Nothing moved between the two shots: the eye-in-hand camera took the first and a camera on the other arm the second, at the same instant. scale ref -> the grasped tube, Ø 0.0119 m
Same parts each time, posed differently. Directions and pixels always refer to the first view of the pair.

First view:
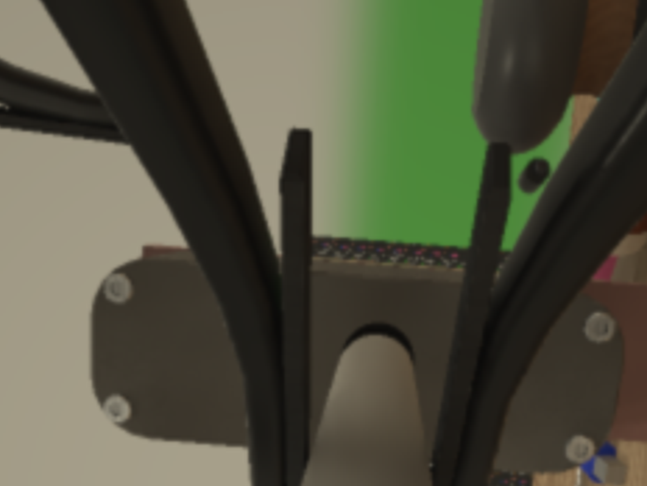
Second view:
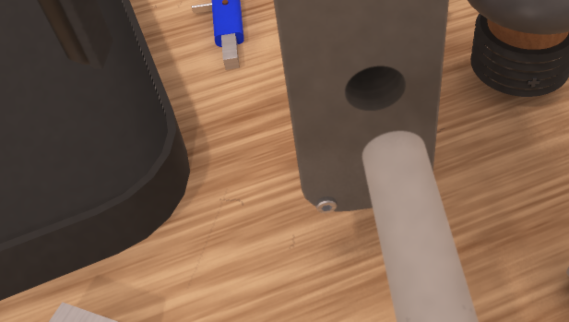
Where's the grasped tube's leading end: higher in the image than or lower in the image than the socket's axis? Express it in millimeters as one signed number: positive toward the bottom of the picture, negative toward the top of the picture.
-0.3
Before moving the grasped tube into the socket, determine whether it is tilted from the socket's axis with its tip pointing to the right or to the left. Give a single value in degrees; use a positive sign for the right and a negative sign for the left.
0
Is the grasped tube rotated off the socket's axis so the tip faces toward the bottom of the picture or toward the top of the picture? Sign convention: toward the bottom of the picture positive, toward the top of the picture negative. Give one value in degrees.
0
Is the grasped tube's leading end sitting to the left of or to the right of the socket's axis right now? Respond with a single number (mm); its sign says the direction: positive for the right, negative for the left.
-0.1

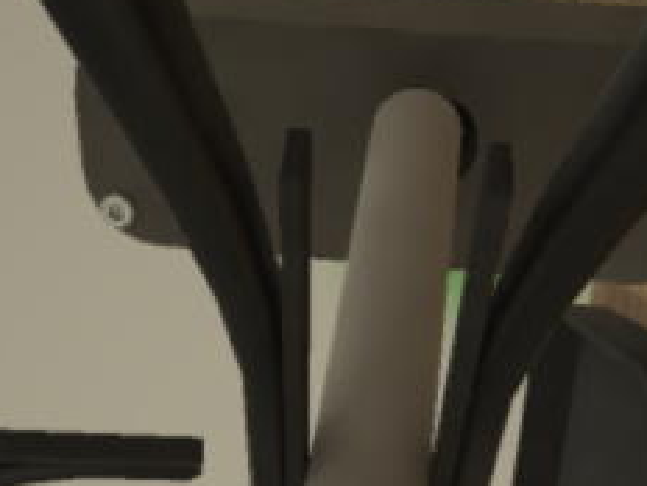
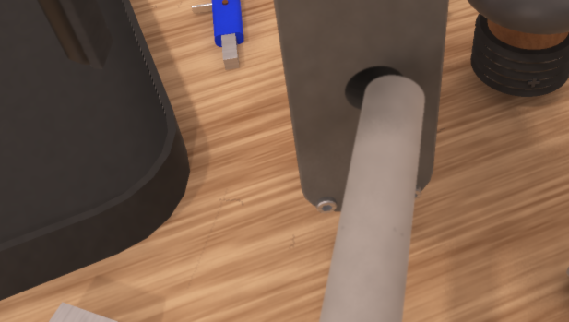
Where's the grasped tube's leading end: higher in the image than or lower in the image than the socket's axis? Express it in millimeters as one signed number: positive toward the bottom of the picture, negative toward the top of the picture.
-3.0
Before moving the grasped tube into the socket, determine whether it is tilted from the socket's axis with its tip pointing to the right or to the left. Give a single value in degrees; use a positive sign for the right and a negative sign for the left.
2
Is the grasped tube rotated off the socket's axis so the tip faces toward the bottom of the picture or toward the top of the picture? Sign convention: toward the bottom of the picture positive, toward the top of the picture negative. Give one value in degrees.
-17
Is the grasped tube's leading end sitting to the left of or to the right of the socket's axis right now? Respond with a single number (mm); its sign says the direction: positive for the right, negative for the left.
-2.3

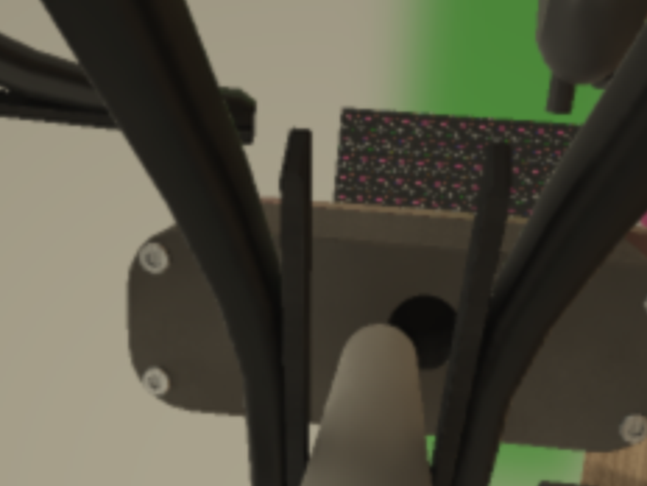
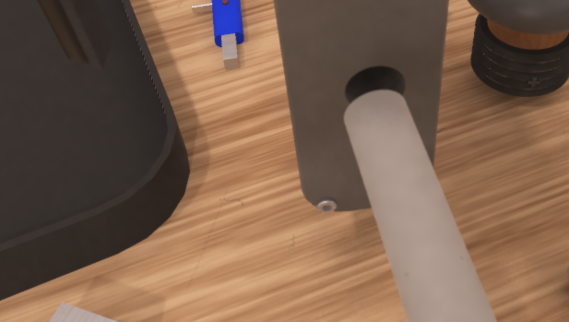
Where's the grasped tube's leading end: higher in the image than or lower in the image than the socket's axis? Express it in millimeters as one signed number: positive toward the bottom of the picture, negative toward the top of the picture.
1.9
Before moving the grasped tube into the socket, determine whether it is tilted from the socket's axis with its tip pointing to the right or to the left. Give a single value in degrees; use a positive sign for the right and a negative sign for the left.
-3
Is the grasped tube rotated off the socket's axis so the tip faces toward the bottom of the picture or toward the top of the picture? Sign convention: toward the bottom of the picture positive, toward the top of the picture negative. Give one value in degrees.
5
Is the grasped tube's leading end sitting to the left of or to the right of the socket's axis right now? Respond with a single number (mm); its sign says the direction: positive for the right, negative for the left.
-6.6

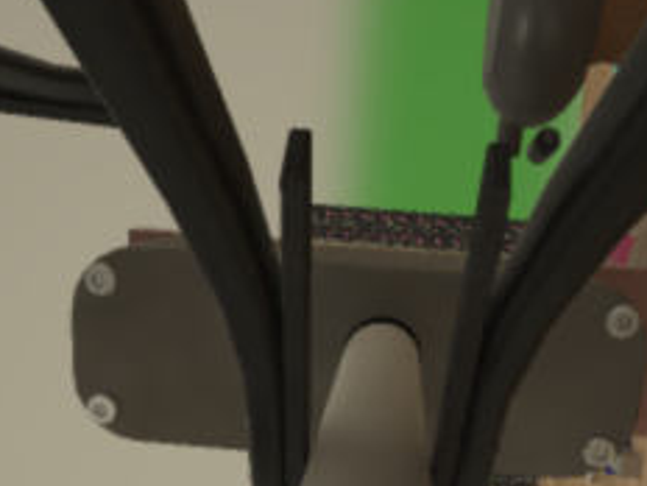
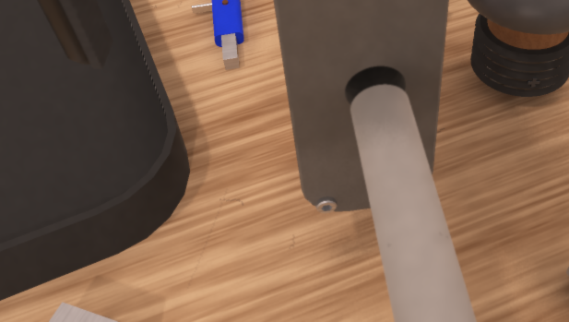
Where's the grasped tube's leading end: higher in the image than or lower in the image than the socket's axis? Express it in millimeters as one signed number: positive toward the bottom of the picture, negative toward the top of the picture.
0.0
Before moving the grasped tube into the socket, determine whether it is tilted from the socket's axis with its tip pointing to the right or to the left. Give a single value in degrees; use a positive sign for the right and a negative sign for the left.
0
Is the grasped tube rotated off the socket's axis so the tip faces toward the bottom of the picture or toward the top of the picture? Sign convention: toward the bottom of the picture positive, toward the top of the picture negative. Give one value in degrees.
0
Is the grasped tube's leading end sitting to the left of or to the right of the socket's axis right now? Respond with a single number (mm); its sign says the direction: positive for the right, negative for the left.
-0.1

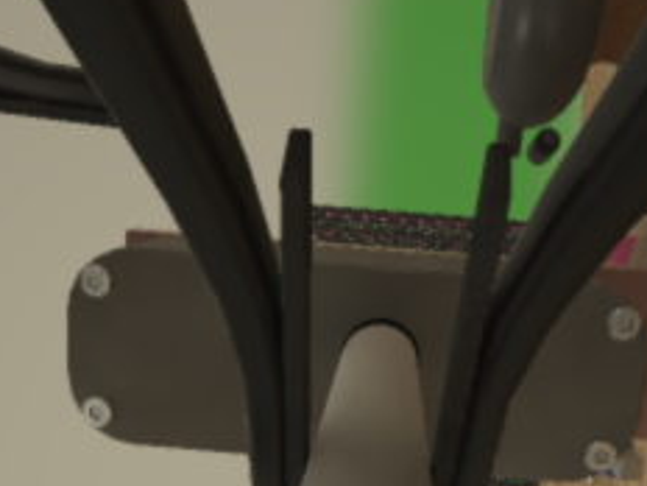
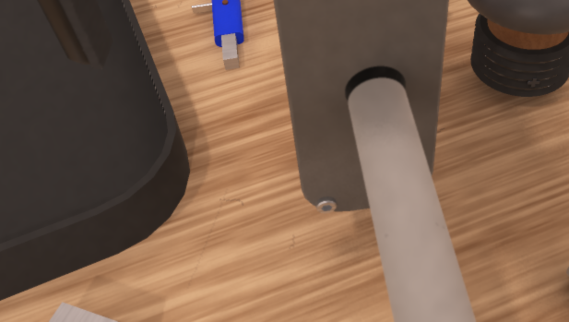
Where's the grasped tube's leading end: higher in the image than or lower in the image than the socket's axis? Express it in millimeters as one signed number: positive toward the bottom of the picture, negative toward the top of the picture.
0.2
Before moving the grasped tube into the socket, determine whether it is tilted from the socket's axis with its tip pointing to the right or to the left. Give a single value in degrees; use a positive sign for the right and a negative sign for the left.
0
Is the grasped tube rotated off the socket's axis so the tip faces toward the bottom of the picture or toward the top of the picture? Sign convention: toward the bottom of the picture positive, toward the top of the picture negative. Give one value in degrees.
0
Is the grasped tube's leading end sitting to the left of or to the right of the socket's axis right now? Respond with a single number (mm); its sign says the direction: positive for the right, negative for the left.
-0.2

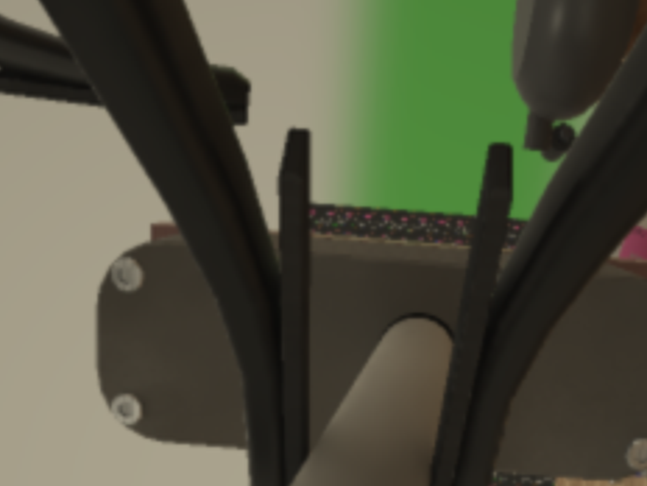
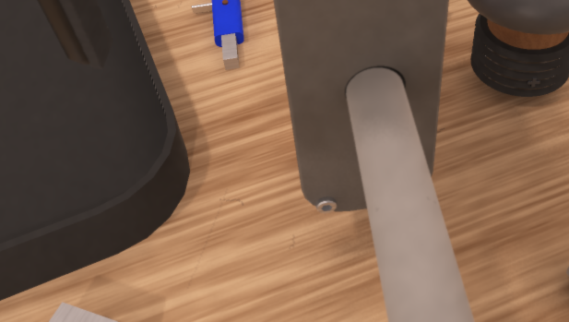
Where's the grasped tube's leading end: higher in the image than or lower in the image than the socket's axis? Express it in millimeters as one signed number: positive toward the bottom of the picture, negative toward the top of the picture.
0.2
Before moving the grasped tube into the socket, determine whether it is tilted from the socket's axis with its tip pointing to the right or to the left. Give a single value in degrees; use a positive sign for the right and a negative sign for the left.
5
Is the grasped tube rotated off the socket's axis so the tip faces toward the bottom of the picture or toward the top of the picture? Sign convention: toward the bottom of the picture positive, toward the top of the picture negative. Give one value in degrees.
-1
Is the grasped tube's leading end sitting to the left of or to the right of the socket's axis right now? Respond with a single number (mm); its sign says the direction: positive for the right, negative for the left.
-0.3
